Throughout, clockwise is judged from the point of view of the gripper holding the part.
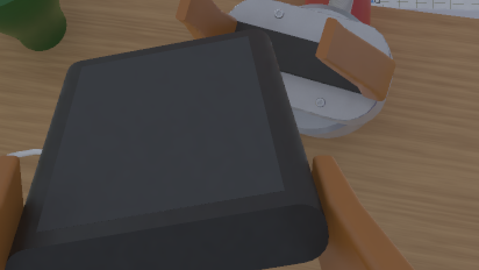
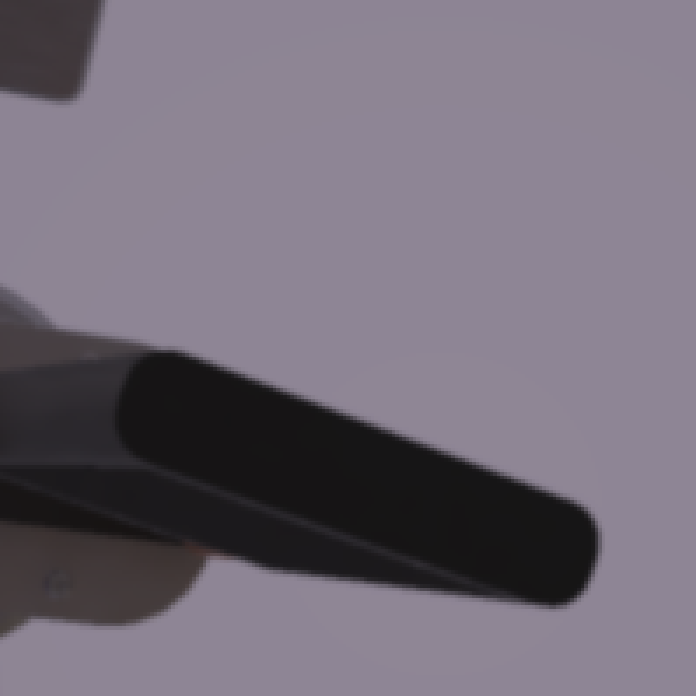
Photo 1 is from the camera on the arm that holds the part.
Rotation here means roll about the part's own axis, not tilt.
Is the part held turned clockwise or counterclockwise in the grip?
Counterclockwise

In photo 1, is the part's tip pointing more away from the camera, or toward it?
Away
